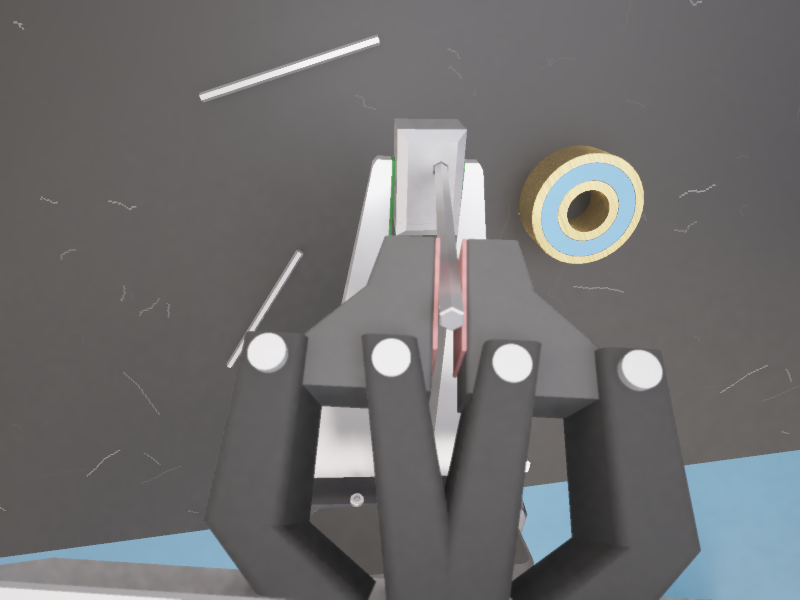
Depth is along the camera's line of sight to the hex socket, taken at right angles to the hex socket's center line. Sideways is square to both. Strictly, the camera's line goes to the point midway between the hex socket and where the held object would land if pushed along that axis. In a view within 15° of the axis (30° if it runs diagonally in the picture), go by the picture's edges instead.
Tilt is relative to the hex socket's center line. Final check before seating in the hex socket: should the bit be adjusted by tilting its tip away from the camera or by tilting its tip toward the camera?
It should be adjusted by tilting its tip 4° toward the camera.
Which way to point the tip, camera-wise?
Toward the camera.
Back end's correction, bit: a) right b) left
a
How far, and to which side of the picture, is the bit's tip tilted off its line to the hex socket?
6° to the right
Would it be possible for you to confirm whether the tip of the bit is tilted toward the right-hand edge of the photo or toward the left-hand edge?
It is tilted toward the right-hand edge.
